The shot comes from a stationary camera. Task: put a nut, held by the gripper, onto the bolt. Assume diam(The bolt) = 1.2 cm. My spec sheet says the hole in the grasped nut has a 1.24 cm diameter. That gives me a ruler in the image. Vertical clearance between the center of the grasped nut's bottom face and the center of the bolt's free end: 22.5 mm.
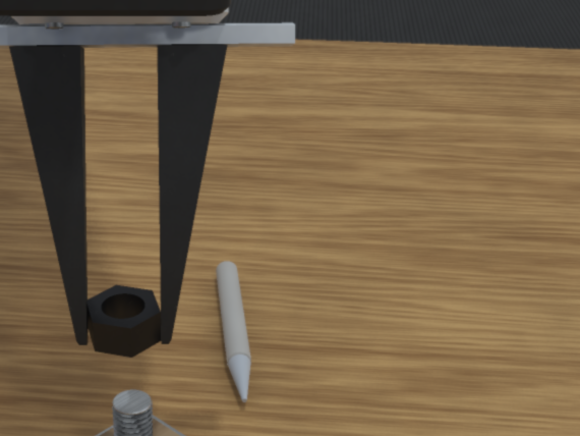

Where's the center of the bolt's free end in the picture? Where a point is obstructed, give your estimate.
(132, 400)

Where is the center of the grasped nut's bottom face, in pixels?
(124, 335)

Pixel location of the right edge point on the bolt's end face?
(151, 399)

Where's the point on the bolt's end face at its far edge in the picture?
(131, 389)

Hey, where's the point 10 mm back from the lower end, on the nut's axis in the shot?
(123, 306)

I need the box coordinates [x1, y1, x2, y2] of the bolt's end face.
[112, 389, 151, 412]

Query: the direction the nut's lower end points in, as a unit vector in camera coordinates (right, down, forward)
[0.01, 0.88, 0.48]

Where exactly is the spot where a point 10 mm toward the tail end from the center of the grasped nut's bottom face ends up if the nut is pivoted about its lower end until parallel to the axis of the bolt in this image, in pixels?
(123, 305)

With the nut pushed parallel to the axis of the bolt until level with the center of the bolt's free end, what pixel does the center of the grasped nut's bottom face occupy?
(126, 399)

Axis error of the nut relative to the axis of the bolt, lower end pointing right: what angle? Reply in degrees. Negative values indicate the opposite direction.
1

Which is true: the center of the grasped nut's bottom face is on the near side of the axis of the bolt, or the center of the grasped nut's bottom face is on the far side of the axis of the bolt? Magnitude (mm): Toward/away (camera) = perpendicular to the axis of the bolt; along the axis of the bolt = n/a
0.6 mm to the far side

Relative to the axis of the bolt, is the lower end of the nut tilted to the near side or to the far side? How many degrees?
2 deg to the far side

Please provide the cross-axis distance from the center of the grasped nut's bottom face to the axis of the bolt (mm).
1.6
